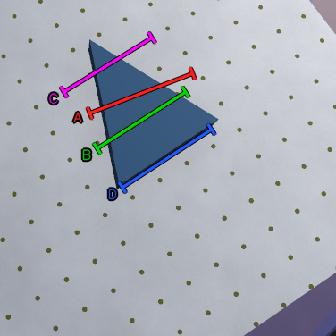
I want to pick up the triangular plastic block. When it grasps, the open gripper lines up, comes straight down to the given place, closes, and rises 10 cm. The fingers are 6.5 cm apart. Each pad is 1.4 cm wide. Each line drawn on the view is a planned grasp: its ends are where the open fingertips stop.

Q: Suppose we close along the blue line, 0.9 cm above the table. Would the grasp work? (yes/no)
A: no
